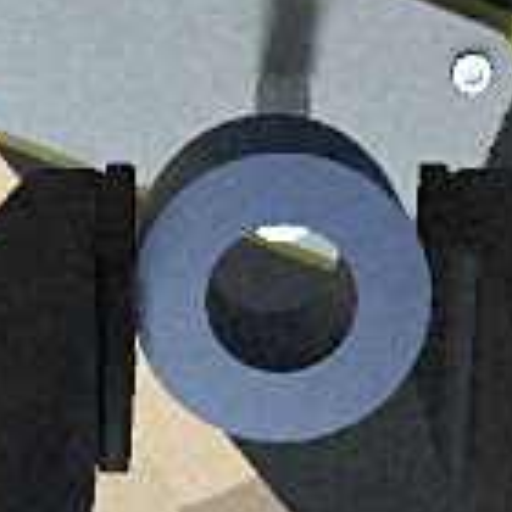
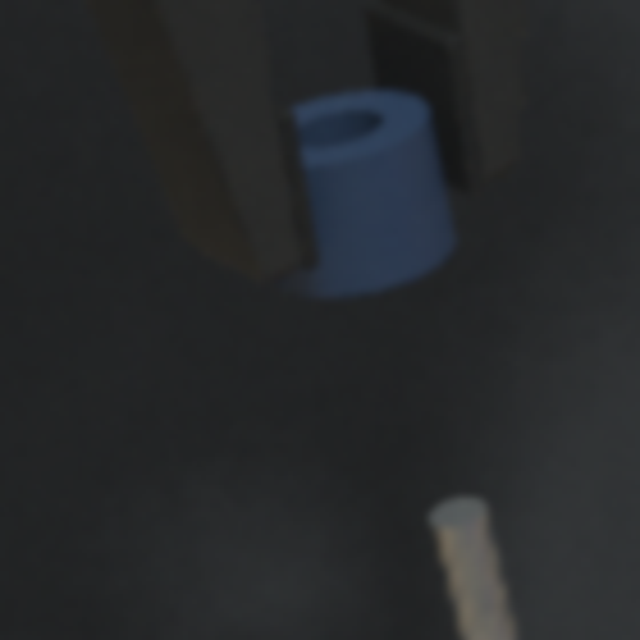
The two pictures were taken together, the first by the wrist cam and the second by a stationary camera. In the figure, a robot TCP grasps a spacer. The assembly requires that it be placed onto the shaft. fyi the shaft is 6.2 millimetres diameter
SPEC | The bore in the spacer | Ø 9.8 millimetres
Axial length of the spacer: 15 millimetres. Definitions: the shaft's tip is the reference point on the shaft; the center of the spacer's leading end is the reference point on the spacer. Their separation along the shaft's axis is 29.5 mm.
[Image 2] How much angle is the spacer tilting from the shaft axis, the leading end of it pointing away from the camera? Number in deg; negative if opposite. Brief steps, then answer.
If it were straight, the spacer would be seen about 66° from end-on
It's seen about 68° from end-on
Its rear end leans 68 - 66 = 2° away from the camera, so its leading end points towards the camera
So: -2
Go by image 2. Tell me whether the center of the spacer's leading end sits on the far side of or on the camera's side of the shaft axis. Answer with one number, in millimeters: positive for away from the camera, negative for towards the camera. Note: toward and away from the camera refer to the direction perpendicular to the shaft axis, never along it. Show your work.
Image 2: leading end at (364,259), shaft at (457,512)
Image 1: leading end at (271,245), shaft at (282,207)
Let g be the gap along the axis, d the offset away from image 2's camera, and s the offset to the right in image 2
s ≈ -3.0 mm
In image 2 it looks 27.7 mm out along the axis: 0.89 g + 0.46 d = 27.7
In image 1 it looks 2.7 mm out along the axis: 0.24 g - 0.83 d + 0.5 s = 2.7
Solving: g = 29.4 mm, d = 3.4 mm
So: +3.4
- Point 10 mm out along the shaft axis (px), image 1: (282,236)
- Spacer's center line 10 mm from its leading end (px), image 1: (277,281)
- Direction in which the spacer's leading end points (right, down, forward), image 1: [0.00, -0.26, 0.96]
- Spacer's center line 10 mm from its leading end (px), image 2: (345,170)
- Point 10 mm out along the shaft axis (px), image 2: (437,430)
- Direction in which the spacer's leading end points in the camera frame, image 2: [0.19, 0.86, 0.47]
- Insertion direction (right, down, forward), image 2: [0.22, 0.84, 0.50]
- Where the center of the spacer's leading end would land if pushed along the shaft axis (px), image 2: (426,505)
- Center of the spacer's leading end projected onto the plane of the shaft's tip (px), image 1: (273,156)
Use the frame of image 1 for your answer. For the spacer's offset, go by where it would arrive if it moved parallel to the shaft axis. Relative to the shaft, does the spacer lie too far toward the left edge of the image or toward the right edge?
It lies too far toward the left edge.
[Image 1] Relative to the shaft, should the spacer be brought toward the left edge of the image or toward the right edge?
It should be brought toward the right edge.
